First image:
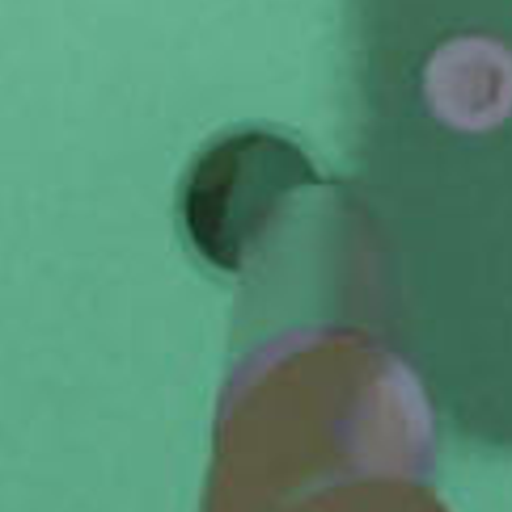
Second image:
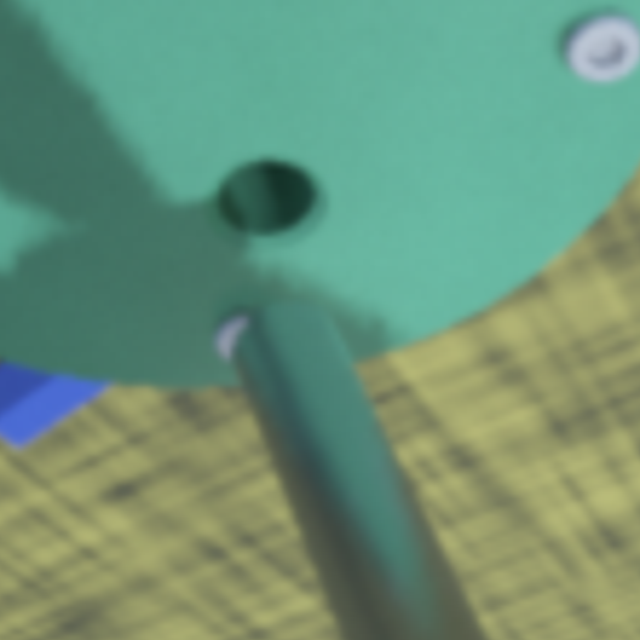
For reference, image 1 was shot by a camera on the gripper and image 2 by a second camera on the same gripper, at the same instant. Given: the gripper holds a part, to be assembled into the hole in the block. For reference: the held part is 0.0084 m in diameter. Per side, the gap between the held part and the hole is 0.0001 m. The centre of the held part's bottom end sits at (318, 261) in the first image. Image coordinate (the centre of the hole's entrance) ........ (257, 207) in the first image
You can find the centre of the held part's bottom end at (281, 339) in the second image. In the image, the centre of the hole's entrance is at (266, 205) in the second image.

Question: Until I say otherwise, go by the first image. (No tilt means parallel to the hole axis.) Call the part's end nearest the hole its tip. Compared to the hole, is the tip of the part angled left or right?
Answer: Right.

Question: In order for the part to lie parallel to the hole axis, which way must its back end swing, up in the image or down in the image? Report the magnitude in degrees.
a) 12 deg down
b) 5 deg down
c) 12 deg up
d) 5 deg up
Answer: b

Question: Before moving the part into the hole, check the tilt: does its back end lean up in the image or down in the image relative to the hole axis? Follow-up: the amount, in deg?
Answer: Up, 5 deg

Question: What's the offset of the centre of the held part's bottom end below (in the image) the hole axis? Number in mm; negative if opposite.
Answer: -0.7

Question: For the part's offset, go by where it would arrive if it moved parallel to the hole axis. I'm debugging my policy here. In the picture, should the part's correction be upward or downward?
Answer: Downward
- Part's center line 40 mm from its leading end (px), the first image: (322, 440)
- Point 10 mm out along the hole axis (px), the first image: (295, 249)
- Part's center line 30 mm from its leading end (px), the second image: (407, 625)
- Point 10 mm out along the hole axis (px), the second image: (270, 286)
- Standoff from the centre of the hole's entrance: 15.5 mm
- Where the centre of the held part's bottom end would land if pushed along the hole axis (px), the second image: (273, 209)
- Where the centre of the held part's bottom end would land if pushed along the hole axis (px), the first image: (257, 195)
